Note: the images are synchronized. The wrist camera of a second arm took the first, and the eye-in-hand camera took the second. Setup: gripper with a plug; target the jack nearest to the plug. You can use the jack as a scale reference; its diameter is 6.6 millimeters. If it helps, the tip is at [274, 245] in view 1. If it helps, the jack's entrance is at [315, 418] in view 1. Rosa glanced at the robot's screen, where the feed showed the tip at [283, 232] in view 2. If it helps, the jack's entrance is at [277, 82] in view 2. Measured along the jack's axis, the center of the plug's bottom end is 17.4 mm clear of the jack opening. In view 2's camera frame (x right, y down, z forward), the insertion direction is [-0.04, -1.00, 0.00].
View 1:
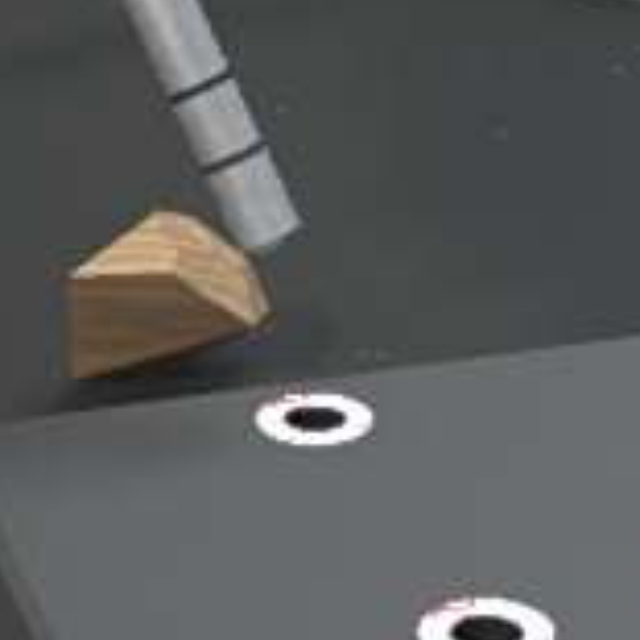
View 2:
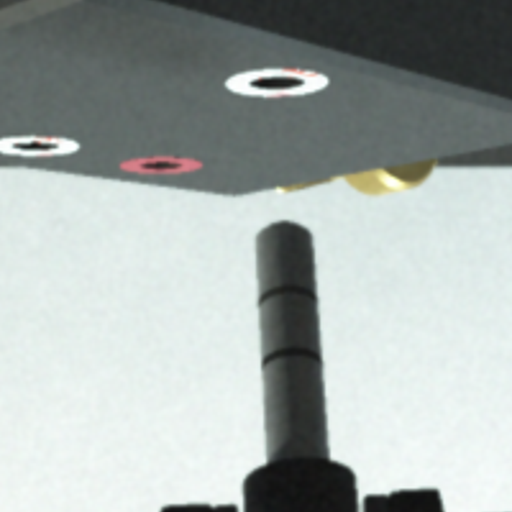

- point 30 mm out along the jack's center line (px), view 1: [319, 129]
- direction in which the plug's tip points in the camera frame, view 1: [0.41, 0.91, 0.10]
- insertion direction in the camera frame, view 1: [-0.04, 0.95, 0.31]
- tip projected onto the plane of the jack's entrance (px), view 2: [277, 72]
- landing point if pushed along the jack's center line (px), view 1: [272, 410]
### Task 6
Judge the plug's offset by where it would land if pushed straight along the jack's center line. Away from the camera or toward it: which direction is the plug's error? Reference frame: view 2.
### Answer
Toward the camera.
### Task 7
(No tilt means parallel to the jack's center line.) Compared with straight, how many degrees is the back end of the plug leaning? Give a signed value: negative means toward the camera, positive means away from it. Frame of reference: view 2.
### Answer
-29°
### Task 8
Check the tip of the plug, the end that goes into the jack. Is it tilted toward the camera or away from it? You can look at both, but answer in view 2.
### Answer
Away from it
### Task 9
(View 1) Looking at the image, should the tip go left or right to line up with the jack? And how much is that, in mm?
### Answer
right, 4.2 mm
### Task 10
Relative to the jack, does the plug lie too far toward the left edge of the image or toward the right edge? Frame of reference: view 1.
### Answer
It lies too far toward the left edge.
